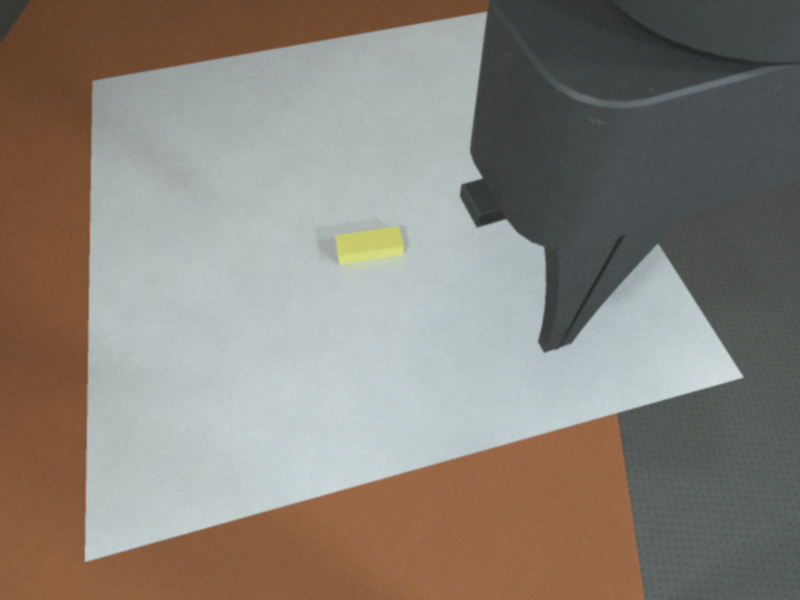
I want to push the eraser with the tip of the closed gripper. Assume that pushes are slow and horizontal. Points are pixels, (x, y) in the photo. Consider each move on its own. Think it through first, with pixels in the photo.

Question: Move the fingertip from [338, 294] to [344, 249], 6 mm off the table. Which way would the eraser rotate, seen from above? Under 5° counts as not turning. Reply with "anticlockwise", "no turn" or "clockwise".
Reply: Center of mass: [369, 245]
Looking along the push, its line passes 19 mm left of the center of mass.
Pushing on the left turns it clockwise.
Answer: clockwise

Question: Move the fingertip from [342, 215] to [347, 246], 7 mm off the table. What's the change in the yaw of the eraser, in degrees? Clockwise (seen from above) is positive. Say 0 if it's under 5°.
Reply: Center of mass: [369, 245]
Looking along the push, its line passes 18 mm right of the center of mass.
Pushing on the right turns it counterclockwise.
Answer: -22
